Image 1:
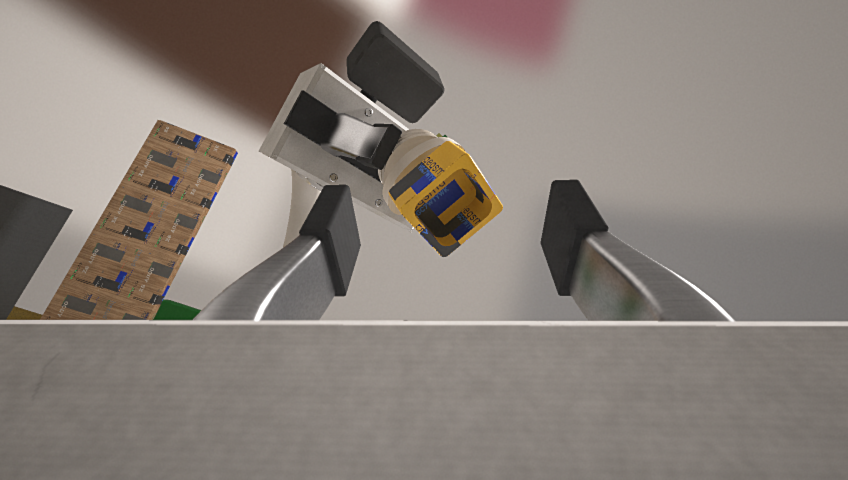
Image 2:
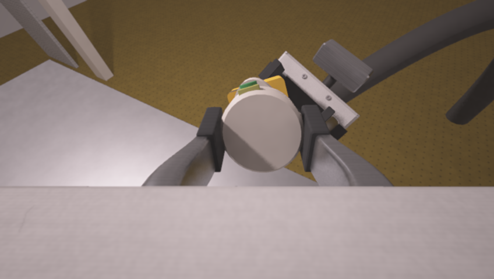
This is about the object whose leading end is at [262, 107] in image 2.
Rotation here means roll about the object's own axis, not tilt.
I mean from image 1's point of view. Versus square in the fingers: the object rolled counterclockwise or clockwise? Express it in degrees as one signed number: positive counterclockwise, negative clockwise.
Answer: -15

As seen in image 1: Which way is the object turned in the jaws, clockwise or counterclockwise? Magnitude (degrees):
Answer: Clockwise, 15°
